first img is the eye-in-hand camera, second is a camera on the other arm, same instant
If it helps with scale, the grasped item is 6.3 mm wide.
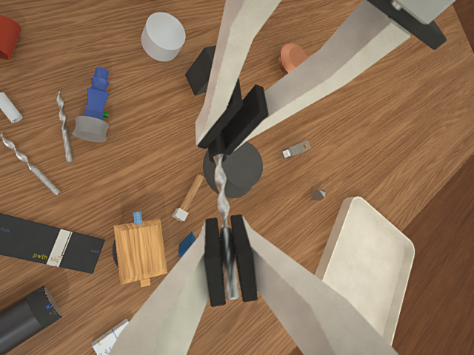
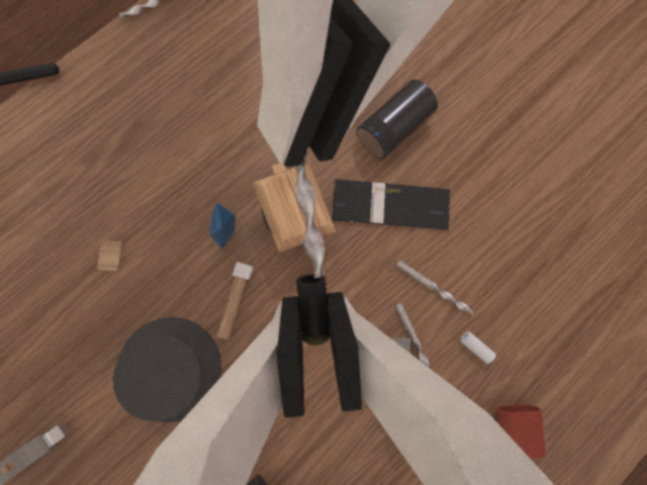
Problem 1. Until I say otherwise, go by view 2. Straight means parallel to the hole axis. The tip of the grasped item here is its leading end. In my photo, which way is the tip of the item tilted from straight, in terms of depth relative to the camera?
Toward the camera

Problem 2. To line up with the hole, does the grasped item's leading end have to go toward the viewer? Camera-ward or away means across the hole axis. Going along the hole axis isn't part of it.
No

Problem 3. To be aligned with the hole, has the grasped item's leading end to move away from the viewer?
Yes

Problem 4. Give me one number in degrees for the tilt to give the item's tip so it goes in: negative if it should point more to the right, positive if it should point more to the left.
+5.2°

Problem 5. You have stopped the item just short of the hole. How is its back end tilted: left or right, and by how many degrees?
Left, 5.2°

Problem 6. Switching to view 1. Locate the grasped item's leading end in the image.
(218,155)

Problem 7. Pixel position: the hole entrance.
(217,158)

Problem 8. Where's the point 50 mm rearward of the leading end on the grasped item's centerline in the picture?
(227,247)

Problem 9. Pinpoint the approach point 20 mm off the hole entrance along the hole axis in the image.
(221,187)

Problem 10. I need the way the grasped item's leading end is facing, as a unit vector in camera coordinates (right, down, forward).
[-0.11, -0.92, 0.38]

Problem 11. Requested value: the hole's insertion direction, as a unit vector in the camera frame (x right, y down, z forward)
[-0.13, -0.82, 0.56]

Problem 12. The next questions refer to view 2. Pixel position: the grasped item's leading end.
(319,275)

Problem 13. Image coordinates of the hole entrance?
(310,279)

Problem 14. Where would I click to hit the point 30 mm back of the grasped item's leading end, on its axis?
(303,184)

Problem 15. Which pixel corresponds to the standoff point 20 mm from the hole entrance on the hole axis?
(305,223)

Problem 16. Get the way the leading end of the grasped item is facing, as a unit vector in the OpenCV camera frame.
[0.17, 0.98, 0.14]

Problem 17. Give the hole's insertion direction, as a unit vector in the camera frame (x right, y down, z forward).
[0.08, 0.95, 0.31]

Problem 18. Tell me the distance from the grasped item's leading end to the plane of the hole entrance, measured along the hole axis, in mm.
3.4 mm

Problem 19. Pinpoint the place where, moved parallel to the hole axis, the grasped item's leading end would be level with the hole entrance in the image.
(320,284)

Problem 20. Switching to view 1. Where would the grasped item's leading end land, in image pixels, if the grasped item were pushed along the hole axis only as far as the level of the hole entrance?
(217,151)
